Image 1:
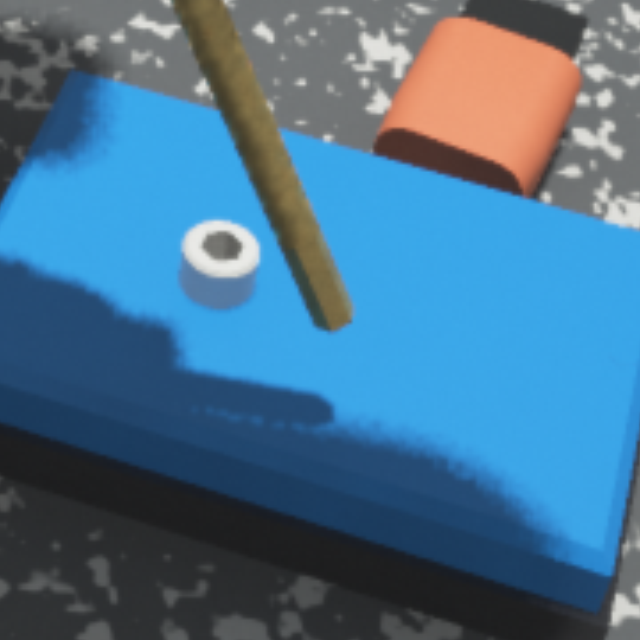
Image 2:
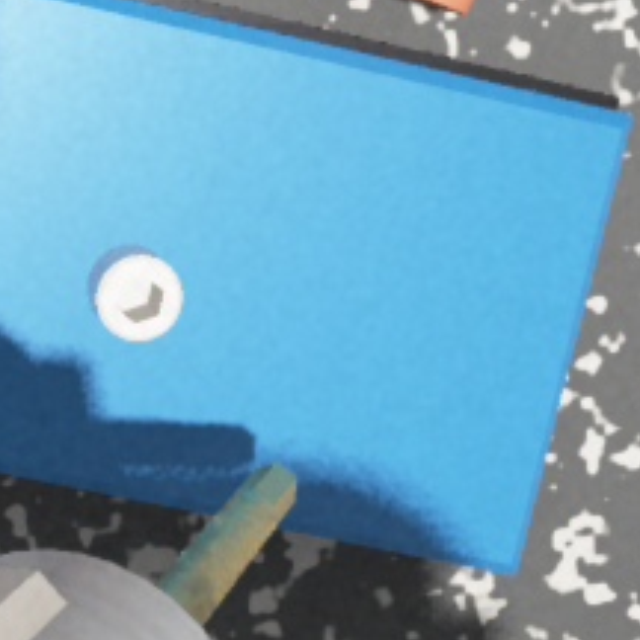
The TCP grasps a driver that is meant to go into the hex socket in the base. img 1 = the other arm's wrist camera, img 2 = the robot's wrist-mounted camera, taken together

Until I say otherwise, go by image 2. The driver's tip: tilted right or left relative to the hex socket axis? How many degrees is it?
right, 27°
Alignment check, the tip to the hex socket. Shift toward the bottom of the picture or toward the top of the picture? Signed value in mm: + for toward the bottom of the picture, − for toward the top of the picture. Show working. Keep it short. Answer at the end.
Tip at (275, 484), hex socket at (140, 299)
Gap along the axis ≈ 6.8 mm
Pushed straight in, it lands at (252, 456)
Its miss has a component of 159.9 px toward the bottom of the picture
Scale that way ≈ 11.95 px/mm
Offset = 159.9 / 11.95 = 13.4 mm
Final answer: -13.4
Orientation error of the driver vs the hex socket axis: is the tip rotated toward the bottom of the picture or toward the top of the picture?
down
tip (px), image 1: (335, 319)
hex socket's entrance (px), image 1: (222, 246)
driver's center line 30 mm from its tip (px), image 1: (215, 44)
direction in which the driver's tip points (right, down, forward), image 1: [0.37, 0.78, 0.51]
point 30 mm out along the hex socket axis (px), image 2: (235, 409)
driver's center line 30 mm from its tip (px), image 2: (187, 594)
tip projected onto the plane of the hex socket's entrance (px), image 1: (323, 371)
